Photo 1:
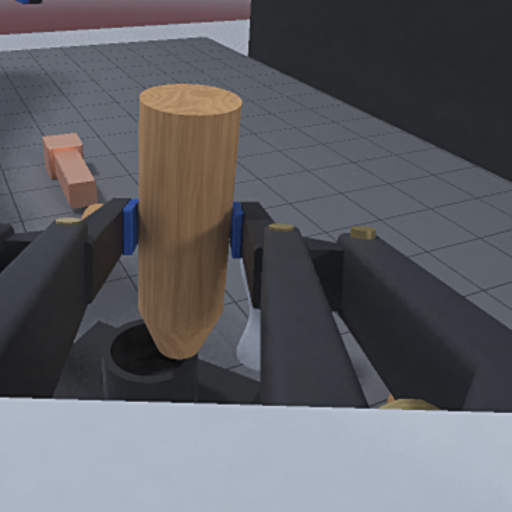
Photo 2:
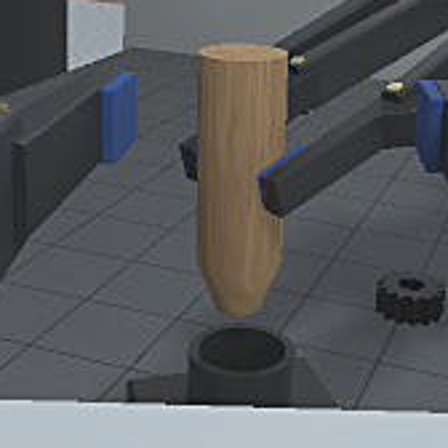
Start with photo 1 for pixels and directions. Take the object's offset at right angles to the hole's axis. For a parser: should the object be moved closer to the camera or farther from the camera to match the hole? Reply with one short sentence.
It should be moved farther from the camera.
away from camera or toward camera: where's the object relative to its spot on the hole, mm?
toward camera, 7.2 mm
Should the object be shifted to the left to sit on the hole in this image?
Yes
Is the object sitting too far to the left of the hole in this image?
No
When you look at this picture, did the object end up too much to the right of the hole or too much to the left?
right
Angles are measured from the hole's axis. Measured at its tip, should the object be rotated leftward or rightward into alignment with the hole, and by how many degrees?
Rightward, 2.0°
